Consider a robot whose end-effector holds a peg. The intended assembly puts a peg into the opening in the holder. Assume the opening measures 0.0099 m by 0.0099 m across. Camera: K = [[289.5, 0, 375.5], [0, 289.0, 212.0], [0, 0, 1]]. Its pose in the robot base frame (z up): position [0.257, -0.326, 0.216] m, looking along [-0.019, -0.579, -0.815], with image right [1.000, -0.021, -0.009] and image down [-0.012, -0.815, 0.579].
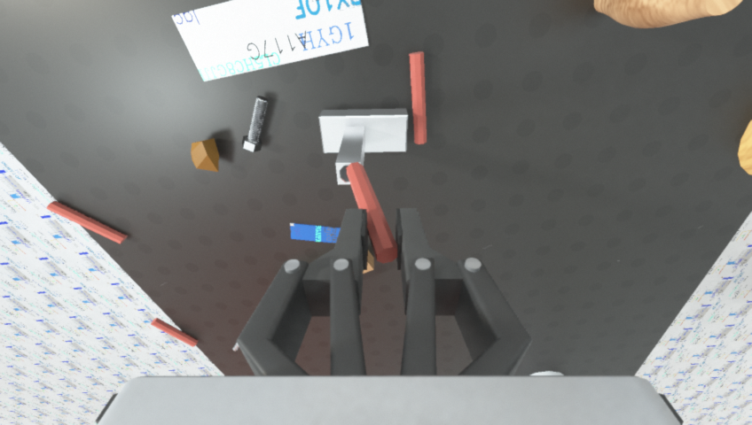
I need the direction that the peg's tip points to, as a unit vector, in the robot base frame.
[-0.27, 0.13, -0.95]
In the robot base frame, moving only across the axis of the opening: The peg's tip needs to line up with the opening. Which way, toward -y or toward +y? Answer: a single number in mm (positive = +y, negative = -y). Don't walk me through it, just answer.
-3
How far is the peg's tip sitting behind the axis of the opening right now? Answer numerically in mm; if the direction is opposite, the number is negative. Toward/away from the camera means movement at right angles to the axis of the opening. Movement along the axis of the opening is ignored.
-4
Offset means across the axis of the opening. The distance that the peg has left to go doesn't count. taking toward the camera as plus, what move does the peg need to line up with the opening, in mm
-4 mm
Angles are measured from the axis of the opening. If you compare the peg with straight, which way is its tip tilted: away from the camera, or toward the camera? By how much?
Toward the camera, 4 degrees
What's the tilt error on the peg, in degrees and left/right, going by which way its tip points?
17° left
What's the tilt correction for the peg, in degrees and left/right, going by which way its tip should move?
17° right
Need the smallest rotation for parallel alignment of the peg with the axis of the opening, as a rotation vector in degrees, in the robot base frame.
[-8, -16, 0]
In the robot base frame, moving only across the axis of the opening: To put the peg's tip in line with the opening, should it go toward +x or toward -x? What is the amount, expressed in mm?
4 mm -x
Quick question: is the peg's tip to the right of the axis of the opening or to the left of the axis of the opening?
right
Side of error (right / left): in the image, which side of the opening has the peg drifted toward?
Right
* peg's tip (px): (354, 169)
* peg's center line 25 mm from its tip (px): (366, 198)
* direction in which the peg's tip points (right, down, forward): [-0.26, -0.65, 0.71]
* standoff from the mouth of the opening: 2 mm
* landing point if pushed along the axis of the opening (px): (355, 168)
